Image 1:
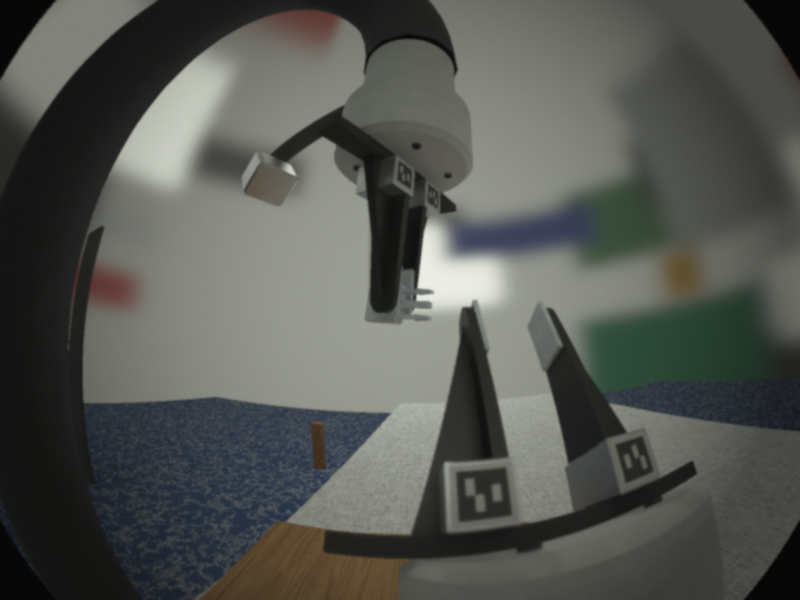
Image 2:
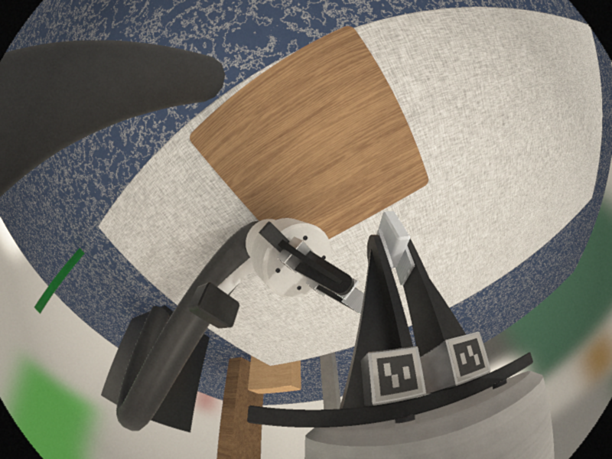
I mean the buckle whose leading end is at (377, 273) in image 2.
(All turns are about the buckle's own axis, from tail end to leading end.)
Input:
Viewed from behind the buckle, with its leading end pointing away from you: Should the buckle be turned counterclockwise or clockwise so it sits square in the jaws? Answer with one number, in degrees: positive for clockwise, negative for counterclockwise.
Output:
7

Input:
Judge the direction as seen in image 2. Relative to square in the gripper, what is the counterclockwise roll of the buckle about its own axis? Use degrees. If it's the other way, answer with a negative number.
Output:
7

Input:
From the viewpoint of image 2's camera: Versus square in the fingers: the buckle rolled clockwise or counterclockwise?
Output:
counterclockwise
